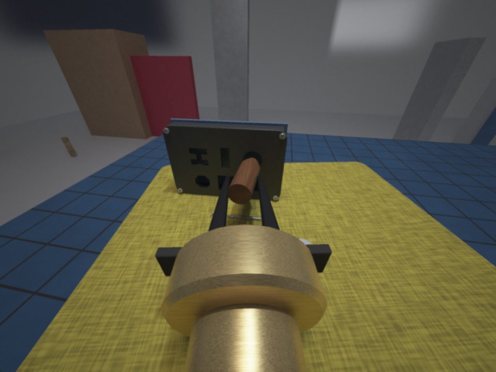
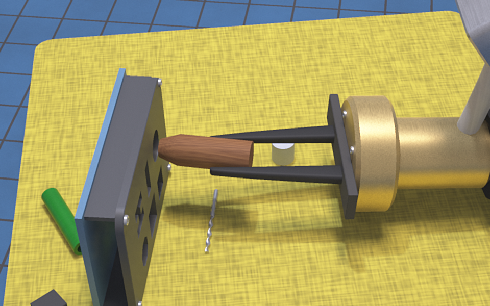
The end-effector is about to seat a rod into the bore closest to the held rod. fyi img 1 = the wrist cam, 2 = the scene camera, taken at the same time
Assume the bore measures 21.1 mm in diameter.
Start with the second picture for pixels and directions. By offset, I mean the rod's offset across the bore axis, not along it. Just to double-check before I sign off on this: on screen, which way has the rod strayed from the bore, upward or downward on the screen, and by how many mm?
Downward, 1.3 mm

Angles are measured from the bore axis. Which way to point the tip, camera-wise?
Toward the camera.

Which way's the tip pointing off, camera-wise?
Away from the camera.

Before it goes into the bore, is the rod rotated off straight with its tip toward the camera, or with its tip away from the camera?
It's rotated with its tip away from the camera.

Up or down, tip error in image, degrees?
Up 3°
